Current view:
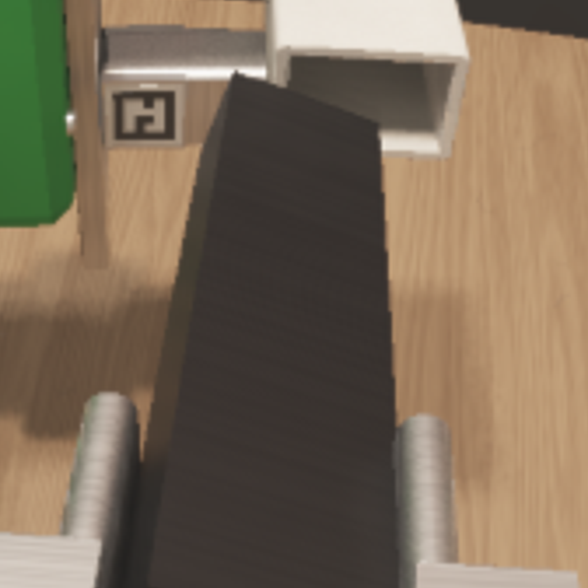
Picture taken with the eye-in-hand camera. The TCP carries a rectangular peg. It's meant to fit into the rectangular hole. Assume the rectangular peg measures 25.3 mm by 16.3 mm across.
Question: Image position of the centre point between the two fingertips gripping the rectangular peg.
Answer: (265, 448)
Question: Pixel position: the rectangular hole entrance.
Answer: (367, 104)
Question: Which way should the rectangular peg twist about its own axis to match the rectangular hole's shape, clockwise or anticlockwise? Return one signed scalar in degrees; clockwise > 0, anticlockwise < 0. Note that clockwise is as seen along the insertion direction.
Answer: -17.5
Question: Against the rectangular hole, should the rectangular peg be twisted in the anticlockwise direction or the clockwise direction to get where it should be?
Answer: anticlockwise
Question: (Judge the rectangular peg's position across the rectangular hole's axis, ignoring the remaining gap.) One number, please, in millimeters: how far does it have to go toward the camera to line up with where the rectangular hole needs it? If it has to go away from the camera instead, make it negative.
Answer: -1.8 mm
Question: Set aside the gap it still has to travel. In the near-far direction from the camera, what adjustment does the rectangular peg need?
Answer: Move it farther from the camera.
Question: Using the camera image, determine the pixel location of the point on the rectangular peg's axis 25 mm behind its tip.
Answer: (283, 215)
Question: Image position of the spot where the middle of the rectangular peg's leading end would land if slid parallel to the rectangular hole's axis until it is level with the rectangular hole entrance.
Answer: (287, 102)
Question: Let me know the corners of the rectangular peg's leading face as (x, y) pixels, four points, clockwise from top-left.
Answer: (233, 69), (379, 123), (340, 201), (200, 151)
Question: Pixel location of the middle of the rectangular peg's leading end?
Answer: (289, 136)
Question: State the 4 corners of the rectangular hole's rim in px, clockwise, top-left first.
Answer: (289, 56), (455, 65), (438, 150), (282, 143)
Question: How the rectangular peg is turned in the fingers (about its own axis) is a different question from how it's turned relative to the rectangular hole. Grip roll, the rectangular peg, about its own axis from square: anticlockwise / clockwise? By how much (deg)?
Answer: 17.8 degrees clockwise
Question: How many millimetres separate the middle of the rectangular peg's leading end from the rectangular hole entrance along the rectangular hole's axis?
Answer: 9.4 mm
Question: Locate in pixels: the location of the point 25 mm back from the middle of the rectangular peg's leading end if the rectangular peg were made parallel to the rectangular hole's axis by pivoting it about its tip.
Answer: (293, 240)
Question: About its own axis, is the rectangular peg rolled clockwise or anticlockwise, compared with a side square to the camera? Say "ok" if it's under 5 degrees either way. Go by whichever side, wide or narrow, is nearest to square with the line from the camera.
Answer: Clockwise
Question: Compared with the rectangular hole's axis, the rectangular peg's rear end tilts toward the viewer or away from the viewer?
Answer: Toward
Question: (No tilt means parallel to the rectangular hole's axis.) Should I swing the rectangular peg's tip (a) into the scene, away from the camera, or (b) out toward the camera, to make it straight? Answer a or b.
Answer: b
